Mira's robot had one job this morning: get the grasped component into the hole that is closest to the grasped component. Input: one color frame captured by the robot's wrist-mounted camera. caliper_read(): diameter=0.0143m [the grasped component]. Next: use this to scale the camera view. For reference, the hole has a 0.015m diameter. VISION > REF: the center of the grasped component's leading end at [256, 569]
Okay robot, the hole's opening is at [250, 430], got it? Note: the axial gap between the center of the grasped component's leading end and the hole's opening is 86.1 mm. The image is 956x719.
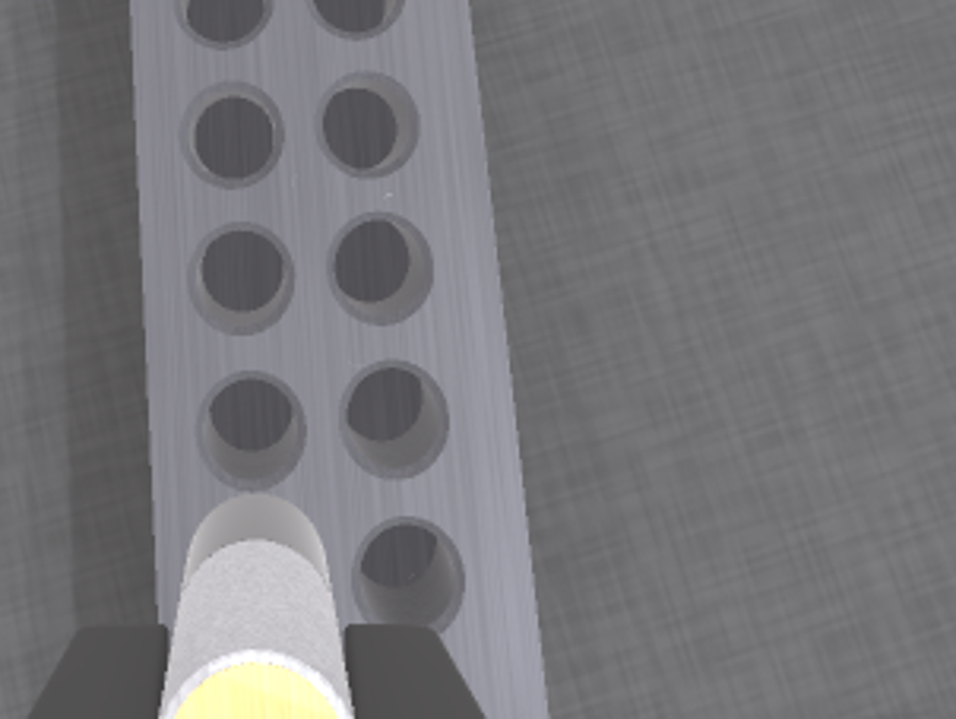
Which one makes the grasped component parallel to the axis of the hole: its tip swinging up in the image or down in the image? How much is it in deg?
0 degrees

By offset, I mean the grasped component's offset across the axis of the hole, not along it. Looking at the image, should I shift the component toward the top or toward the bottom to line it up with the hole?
Shift it toward the bottom of the image.

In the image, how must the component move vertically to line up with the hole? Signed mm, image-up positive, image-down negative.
-1.0 mm

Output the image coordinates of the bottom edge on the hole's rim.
[250, 481]

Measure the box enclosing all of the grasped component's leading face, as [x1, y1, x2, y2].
[186, 492, 326, 649]

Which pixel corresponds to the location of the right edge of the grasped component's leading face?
[326, 569]

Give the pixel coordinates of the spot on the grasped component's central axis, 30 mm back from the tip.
[256, 670]

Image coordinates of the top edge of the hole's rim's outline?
[250, 380]

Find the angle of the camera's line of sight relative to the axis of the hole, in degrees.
9 degrees

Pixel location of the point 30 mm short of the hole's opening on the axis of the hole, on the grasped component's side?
[250, 468]

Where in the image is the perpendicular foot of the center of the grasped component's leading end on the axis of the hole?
[247, 580]

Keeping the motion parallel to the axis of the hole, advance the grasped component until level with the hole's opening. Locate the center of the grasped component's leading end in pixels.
[256, 423]
